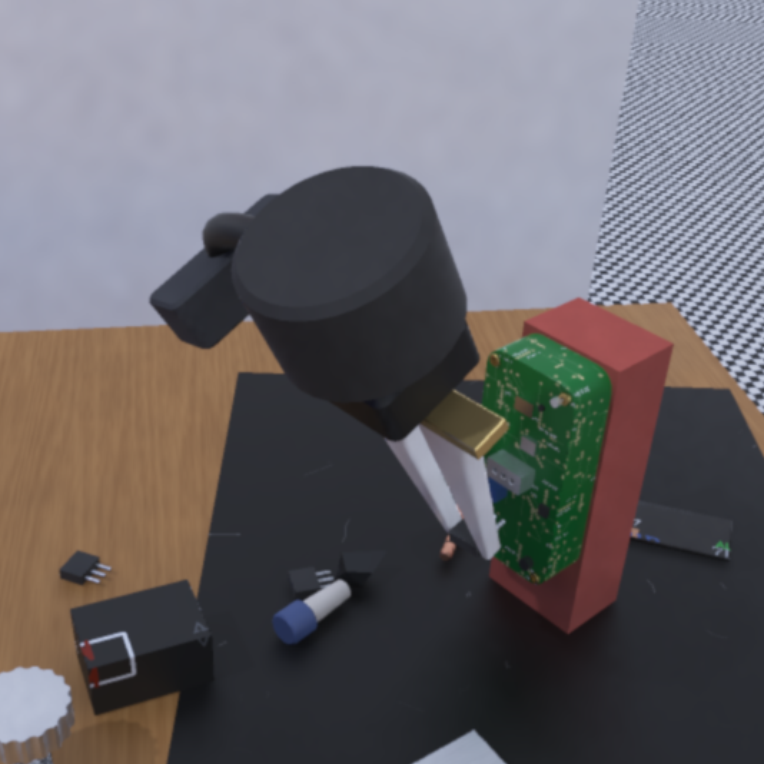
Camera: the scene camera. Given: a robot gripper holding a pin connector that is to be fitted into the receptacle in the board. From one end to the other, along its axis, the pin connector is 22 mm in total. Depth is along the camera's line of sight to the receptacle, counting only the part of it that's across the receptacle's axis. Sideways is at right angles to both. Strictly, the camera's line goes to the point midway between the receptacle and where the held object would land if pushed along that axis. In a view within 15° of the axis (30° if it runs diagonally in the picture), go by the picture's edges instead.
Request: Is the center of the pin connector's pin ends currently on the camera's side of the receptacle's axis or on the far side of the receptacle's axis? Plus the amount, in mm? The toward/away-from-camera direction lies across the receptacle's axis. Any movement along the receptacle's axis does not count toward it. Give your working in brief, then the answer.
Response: Tip at (494, 516), receptacle at (503, 476)
Gap along the axis ≈ 8.2 mm
Pushed straight in, it lands at (506, 509)
Its miss has a component of 13.1 px away from the camera
Scale that way ≈ 1.42 px/mm
Offset = 13.1 / 1.42 = 9.2 mm
Final answer: 9.2 mm to the far side
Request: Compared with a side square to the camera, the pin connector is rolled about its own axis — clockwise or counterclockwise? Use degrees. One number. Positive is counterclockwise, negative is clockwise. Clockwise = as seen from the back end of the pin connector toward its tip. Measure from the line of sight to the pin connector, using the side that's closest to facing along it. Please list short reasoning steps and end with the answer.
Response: Across its tip, its midline runs from (483, 510) to (505, 522)
Square to the camera, that would run from (485, 506) to (503, 526)
So it's rolled about 33° counterclockwise
Final answer: 33
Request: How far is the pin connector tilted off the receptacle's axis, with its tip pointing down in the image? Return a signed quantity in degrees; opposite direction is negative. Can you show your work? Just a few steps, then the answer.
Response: Tip at (494, 516)
20 mm back along its center line: (465, 542)
If it were straight, that would be at (462, 534)
The difference has a component of 7.9 px down in the image
At about 2.34 px/mm, that's 7.9 / 2.34 = 3.4 mm
Its back end leans asin(3.4 / 20) = 10° that way, so its tip points up in the image
Final answer: -10
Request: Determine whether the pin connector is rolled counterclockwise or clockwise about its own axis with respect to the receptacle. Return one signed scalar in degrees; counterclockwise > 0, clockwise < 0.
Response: 2
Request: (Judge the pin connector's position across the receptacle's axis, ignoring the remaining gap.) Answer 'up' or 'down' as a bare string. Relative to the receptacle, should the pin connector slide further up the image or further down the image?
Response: up
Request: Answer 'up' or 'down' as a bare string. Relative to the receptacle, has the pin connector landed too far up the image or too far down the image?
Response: down
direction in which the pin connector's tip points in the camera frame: [0.68, -0.51, 0.53]
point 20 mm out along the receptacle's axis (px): (471, 493)
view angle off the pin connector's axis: 57°
